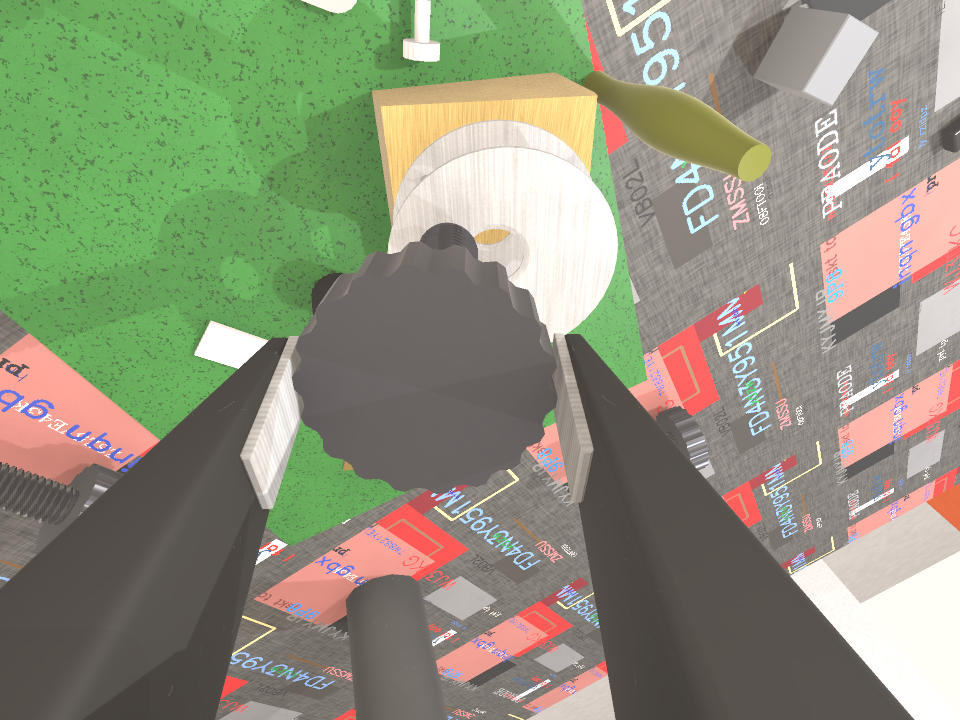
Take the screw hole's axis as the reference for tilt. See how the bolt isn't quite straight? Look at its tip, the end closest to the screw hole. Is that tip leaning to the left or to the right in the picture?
Right

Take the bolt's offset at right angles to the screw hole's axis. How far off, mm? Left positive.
15.3 mm

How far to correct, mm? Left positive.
-15.3 mm

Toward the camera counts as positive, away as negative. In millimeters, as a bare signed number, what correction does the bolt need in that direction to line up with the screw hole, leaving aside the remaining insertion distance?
-7.4

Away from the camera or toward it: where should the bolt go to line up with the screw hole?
Away from it

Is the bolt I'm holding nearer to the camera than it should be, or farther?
It's nearer than it should be.

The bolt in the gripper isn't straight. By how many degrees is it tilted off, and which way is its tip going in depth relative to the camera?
11°, tip away from the camera
